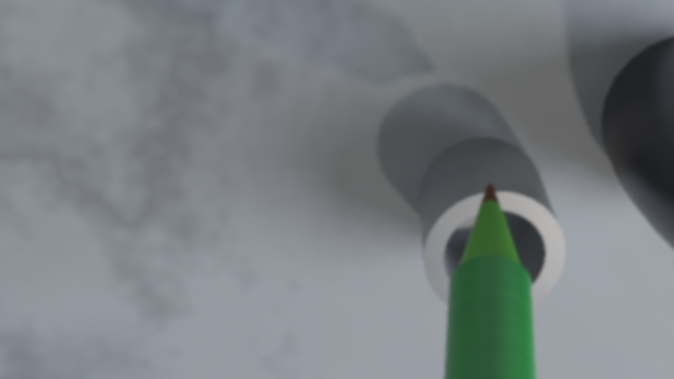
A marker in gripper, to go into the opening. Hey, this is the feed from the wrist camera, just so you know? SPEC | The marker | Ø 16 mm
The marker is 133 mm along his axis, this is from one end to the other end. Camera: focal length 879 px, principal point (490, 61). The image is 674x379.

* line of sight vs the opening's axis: 30 degrees
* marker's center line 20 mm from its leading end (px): (490, 251)
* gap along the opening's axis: 2.9 mm
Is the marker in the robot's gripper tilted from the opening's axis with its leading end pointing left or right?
right
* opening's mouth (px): (495, 256)
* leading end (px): (490, 186)
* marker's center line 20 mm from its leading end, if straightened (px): (501, 229)
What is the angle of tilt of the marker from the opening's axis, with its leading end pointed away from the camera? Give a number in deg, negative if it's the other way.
-14
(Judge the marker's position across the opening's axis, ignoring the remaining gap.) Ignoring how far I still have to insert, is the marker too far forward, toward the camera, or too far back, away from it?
It's too far forward.
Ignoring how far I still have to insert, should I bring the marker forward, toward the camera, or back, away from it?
I should bring it back.
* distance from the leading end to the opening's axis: 19.1 mm
